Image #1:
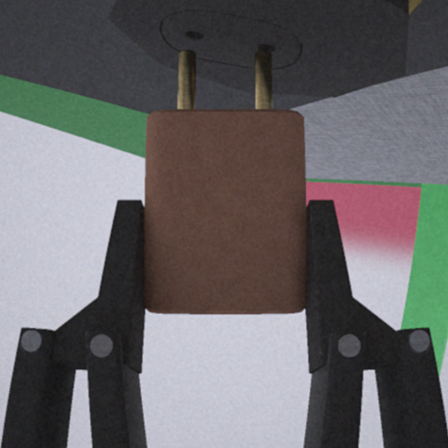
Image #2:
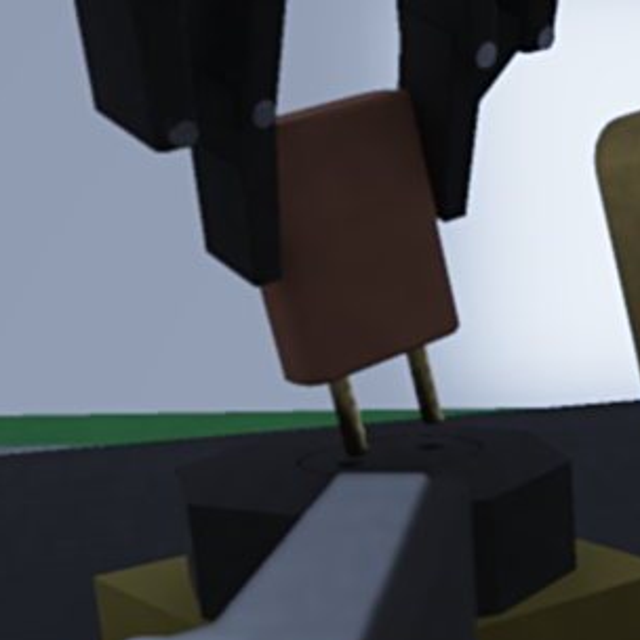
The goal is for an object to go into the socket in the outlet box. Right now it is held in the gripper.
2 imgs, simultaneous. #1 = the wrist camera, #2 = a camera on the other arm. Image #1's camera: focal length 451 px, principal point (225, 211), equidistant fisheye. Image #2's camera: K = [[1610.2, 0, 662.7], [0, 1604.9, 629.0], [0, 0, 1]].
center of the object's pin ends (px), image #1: (225, 51)
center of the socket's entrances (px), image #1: (230, 42)
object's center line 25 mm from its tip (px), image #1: (225, 147)
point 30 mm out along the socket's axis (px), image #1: (209, 153)
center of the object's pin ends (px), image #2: (396, 437)
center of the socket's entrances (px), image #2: (391, 454)
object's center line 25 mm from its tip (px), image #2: (365, 316)
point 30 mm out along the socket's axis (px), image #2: (377, 303)
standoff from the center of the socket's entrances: 3.5 mm
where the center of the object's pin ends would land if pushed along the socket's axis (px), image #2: (397, 455)
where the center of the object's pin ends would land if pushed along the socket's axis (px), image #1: (227, 40)
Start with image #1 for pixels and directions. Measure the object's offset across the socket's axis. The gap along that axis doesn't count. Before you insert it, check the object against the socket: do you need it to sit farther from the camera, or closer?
Farther
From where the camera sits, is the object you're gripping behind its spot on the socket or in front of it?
In front
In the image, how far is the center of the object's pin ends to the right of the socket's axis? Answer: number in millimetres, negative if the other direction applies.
-0.8
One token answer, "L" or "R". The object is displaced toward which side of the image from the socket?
L
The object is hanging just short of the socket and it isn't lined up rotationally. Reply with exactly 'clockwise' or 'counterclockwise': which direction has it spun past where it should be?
counterclockwise
